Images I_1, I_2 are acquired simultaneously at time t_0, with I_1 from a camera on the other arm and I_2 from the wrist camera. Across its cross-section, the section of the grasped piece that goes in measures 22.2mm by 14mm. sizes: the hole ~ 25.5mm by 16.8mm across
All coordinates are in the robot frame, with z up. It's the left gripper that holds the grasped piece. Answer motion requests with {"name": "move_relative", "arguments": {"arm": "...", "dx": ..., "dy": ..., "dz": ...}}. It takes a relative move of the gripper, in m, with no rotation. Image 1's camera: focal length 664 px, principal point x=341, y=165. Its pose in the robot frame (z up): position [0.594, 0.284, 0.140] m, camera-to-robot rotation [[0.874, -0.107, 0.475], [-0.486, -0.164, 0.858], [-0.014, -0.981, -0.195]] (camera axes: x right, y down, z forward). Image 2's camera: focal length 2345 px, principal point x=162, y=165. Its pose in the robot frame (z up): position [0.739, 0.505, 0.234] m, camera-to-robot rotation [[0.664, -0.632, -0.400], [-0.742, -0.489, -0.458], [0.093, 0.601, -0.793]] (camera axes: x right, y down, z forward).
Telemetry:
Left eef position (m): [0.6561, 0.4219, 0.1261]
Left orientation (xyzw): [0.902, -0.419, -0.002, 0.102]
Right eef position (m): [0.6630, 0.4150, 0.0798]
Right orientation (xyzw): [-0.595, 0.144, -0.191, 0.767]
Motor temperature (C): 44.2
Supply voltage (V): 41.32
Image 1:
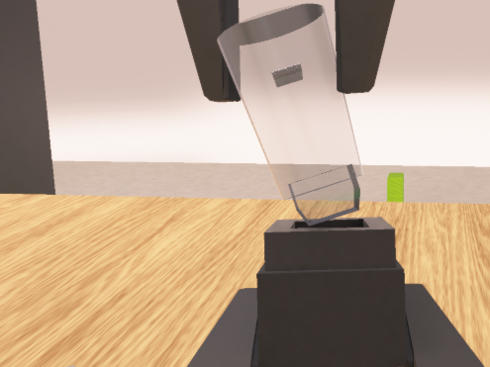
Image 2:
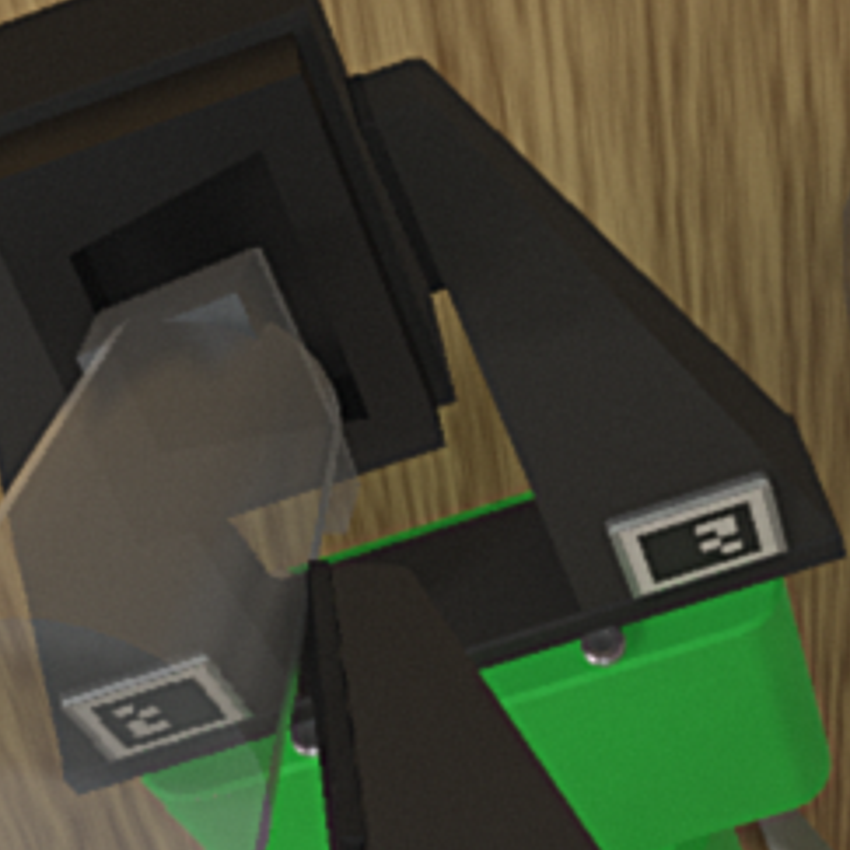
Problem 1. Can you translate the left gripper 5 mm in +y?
{"name": "move_relative", "arguments": {"arm": "left", "dx": 0.0000, "dy": 0.0050, "dz": 0.0000}}
